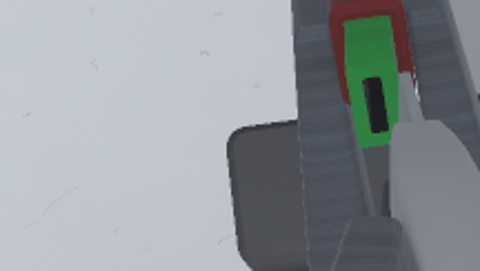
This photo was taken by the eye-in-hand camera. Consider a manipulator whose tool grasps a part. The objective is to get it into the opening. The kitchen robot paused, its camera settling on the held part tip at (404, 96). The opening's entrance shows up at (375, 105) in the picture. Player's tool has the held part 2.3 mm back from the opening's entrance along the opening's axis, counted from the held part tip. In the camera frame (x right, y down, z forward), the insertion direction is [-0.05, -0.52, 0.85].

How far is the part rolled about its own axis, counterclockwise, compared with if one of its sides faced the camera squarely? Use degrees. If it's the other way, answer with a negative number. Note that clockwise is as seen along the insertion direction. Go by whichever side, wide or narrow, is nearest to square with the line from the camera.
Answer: -13

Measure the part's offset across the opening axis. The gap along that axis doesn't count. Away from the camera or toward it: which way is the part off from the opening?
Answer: toward

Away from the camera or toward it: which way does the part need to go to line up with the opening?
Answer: away

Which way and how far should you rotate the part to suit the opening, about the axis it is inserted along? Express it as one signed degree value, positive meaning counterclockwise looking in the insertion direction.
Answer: +7°

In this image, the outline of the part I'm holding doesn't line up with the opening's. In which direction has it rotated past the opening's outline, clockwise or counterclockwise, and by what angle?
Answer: Clockwise, 7°.

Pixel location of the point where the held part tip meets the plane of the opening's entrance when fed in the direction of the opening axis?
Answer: (403, 85)

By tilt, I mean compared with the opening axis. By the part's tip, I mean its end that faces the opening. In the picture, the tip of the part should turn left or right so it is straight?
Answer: right

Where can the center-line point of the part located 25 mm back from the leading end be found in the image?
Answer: (446, 245)

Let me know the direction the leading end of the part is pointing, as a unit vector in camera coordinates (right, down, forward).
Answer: [-0.13, -0.51, 0.85]
